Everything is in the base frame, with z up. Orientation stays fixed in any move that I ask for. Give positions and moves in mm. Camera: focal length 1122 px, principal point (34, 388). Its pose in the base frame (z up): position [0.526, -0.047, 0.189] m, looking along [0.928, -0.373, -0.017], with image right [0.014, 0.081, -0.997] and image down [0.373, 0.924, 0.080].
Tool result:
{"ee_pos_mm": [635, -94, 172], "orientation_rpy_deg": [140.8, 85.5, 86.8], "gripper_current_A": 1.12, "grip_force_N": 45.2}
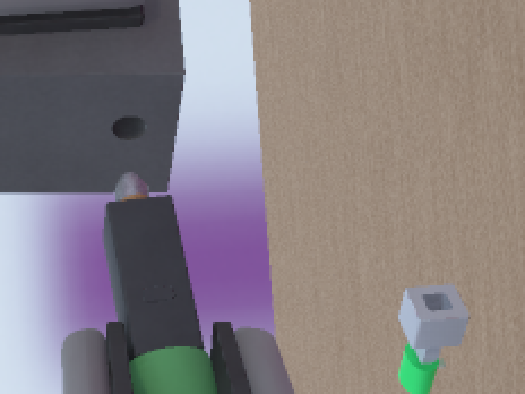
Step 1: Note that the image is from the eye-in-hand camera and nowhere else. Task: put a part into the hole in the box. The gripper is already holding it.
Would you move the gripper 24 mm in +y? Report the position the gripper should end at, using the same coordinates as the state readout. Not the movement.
[635, -70, 172]

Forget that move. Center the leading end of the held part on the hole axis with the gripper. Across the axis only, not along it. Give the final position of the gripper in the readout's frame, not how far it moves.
[642, -93, 171]
